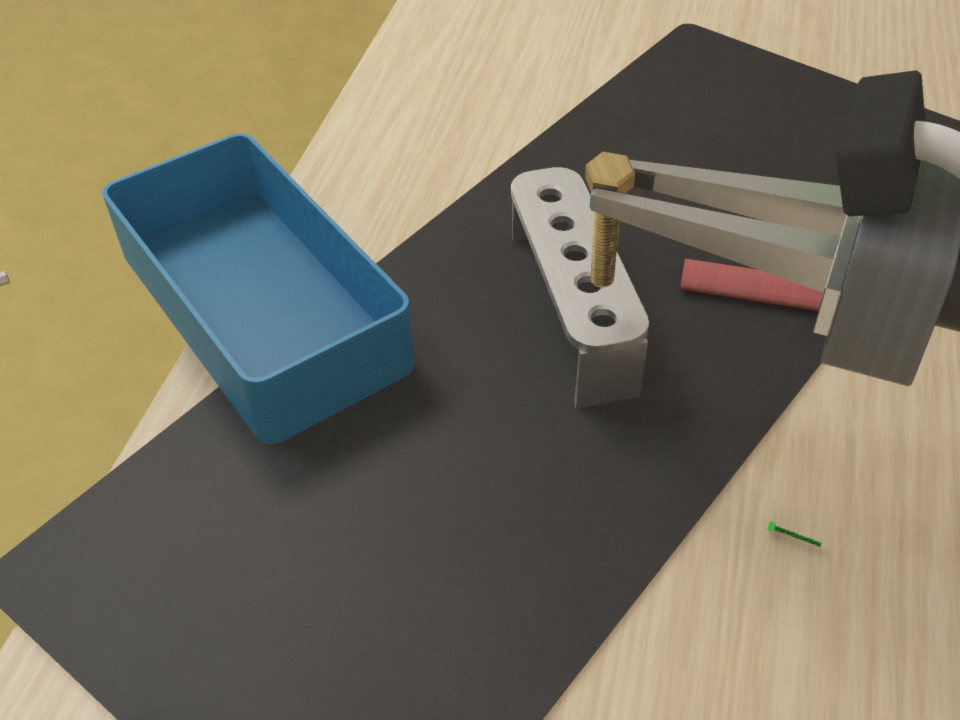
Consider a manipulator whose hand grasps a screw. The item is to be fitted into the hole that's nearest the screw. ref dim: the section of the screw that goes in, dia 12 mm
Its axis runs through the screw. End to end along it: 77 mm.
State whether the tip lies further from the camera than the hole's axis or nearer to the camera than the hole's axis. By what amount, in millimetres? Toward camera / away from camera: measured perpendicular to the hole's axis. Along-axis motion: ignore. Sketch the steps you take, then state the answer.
Tip at (602, 278), hole at (603, 315)
Gap along the axis ≈ 20.9 mm
Pushed straight in, it lands at (599, 309)
Its miss has a component of 5.8 px further from the camera
Scale that way ≈ 1.4 px/mm
Offset = 5.8 / 1.4 = 4.1 mm
Final answer: Further, 4.1 mm

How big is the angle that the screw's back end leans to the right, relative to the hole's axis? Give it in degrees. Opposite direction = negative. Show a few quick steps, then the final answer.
Tip at (602, 278)
50 mm back along its center line: (607, 209)
If it were straight, that would be at (610, 198)
The difference has a component of 1.7 px to the left
At about 2.23 px/mm, that's 1.7 / 2.23 = 0.8 mm
Its back end leans asin(0.8 / 50) = 1° that way, so its tip points to the right
Final answer: -1

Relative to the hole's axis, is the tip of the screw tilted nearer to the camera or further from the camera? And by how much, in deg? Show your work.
Tip at (602, 278)
50 mm back along its center line: (607, 209)
If it were straight, that would be at (610, 198)
The difference has a component of 10.9 px nearer to the camera
At about 1.4 px/mm, that's 10.9 / 1.4 = 7.8 mm
Its back end leans asin(7.8 / 50) = 9° that way, so its tip points further from the camera
Final answer: Further, 9°
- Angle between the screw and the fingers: 88°
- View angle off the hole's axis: 45°
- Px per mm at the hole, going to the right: 2.0
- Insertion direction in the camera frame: [0.01, 0.68, 0.74]
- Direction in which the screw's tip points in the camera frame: [0.05, 0.56, 0.83]
